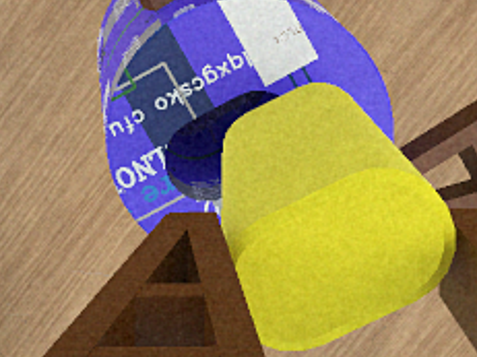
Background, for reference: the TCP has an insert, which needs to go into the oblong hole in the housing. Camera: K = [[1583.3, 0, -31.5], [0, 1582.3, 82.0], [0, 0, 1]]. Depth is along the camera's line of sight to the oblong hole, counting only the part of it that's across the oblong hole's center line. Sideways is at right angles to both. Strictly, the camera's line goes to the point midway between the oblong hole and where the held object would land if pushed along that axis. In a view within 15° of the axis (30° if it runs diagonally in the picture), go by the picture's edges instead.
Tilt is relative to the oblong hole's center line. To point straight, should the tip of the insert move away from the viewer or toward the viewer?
toward

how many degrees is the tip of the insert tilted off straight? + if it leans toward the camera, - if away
-9°

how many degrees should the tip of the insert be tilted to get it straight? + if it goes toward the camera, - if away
+9°

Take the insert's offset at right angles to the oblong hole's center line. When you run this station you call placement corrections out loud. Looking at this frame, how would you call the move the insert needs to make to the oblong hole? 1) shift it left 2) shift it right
1

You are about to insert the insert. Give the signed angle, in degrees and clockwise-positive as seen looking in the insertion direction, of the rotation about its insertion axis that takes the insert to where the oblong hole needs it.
-2°

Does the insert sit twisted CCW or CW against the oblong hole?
It sits twisted 2° CW.

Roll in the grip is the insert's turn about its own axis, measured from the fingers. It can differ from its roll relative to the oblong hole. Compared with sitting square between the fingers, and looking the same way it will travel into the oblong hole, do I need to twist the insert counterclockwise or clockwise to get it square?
clockwise

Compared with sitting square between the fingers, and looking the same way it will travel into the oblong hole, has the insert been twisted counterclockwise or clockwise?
counterclockwise

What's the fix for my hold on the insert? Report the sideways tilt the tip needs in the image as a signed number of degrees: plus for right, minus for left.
-2°

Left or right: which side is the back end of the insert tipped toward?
Left

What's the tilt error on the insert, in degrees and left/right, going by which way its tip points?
2° right
